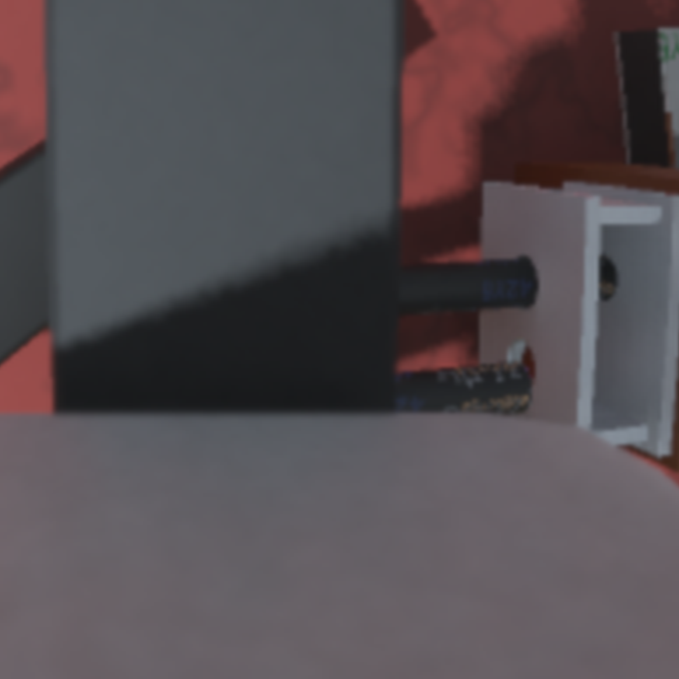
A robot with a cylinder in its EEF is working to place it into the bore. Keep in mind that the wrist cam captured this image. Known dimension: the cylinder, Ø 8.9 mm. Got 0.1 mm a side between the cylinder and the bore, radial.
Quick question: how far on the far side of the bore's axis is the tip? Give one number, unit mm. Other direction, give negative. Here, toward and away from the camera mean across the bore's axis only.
-12.4
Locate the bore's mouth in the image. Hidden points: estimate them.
[520, 366]
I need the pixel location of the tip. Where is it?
[523, 386]
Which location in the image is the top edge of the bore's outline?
[518, 341]
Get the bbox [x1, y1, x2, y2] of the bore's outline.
[508, 341, 533, 390]
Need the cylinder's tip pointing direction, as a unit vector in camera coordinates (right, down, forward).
[0.99, -0.08, 0.13]
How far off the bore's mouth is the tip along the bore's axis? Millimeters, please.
7.3 mm
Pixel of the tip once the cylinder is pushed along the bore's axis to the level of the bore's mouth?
[558, 383]
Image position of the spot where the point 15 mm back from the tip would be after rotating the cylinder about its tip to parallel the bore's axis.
[446, 395]
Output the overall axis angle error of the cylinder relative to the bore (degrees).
7
